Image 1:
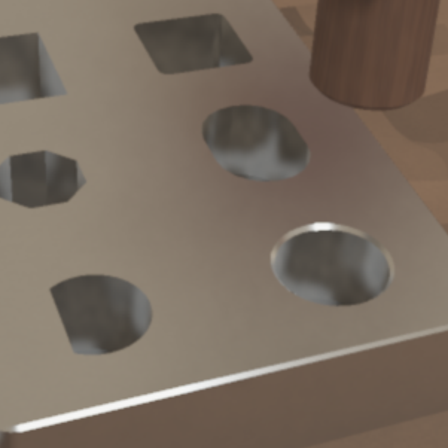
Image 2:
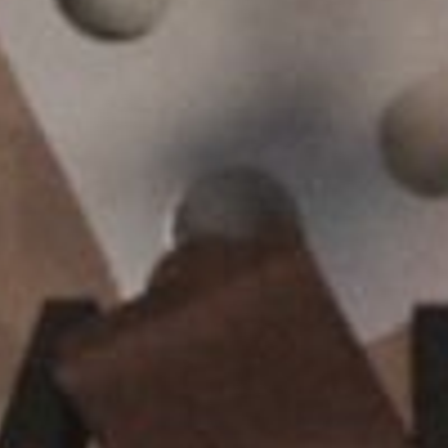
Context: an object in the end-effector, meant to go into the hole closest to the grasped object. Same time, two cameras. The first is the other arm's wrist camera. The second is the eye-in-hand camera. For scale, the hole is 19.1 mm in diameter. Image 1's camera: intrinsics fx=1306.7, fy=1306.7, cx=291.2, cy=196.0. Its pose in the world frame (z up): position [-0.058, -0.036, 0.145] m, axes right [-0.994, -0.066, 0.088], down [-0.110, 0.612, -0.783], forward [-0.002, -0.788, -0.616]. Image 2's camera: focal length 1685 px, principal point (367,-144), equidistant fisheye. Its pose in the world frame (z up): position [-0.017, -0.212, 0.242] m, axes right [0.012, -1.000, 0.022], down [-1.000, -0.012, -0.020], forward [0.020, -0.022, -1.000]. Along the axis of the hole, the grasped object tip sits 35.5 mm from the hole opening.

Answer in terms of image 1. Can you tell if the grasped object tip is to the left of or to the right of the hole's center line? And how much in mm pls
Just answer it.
Right, 1.2 mm
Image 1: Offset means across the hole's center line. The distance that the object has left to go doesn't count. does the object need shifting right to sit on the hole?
no
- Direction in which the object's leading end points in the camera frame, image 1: [-0.10, 0.86, 0.51]
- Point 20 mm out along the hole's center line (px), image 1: (346,166)
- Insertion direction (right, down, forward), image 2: [-0.02, 0.02, 1.00]
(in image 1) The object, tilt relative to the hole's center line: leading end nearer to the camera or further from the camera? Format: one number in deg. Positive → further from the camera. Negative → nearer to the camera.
-7
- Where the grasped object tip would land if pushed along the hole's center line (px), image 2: (229,241)
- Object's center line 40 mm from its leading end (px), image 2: (237,397)
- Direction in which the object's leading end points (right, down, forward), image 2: [-0.15, 0.01, 0.99]
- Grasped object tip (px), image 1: (366,87)
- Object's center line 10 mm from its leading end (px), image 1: (375,24)
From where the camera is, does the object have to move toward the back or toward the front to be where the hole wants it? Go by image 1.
back
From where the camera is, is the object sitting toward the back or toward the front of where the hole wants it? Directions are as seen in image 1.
front
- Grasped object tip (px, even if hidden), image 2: (212,300)
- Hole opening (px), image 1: (332,263)
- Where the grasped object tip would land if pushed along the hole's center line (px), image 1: (339,268)
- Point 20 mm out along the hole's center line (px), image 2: (228,264)
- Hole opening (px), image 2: (237,233)
